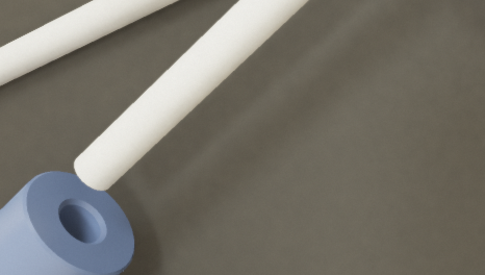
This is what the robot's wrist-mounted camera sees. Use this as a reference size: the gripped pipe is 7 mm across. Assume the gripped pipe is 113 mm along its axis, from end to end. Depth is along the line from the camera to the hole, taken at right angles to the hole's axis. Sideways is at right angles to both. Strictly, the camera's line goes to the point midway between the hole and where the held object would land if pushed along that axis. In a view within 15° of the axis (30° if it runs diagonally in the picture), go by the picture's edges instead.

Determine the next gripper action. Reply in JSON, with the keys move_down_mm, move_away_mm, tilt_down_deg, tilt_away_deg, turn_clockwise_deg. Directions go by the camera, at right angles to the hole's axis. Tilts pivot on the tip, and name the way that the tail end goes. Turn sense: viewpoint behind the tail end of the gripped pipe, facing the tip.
{"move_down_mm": 4.5, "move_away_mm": -2.7, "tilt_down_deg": 0, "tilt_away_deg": 0, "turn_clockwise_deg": 0}
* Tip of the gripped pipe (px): [93, 173]
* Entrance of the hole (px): [83, 221]
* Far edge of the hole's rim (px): [93, 210]
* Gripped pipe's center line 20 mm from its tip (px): [173, 96]
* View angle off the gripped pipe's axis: 55.7 deg
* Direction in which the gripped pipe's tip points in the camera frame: [-0.73, 0.63, 0.25]
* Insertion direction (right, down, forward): [-0.73, 0.63, 0.25]
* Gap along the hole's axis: 6.0 mm
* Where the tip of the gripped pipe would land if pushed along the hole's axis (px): [70, 195]
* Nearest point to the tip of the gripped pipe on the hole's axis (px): [106, 199]
